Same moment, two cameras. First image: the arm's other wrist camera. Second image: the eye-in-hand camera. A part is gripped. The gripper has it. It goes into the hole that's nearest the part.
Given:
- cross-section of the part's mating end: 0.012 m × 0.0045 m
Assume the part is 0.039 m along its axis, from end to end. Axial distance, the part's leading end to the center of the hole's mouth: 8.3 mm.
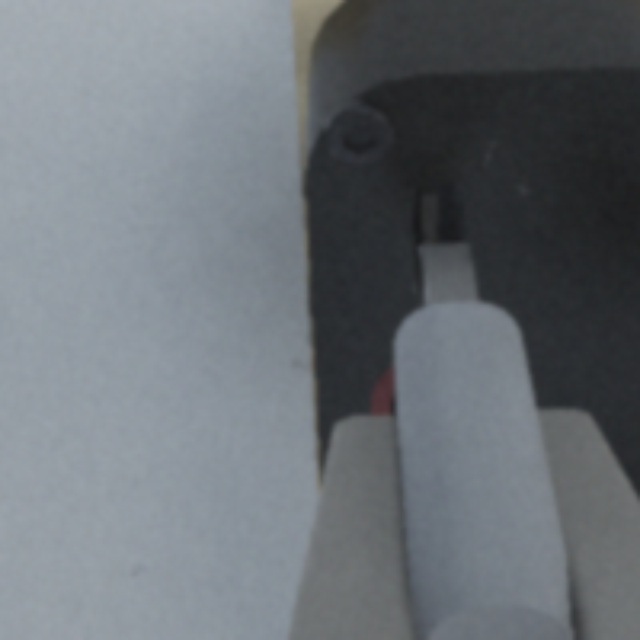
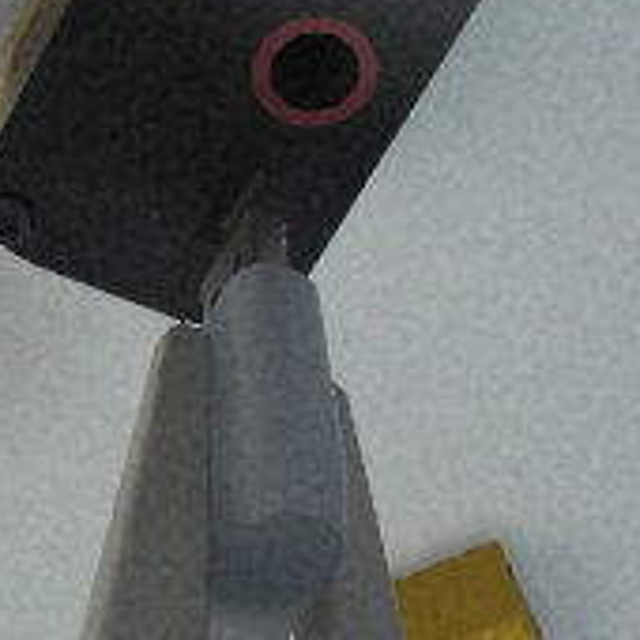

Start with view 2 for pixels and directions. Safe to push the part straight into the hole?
Yes. It's lined up and straight, so guide it straight in.
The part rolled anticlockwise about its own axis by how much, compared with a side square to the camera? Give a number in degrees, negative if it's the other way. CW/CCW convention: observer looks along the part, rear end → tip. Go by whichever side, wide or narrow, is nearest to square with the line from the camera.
-31
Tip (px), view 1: (445, 297)
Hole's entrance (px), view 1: (439, 241)
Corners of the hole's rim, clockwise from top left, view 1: (412, 186), (465, 184), (466, 294), (414, 295)
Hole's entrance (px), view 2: (236, 203)
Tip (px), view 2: (242, 251)
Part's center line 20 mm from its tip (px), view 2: (252, 396)
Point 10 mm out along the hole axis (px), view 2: (240, 263)
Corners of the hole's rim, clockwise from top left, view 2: (241, 155), (279, 170), (231, 250), (194, 235)
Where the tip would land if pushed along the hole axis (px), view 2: (238, 202)
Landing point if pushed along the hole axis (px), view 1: (438, 243)
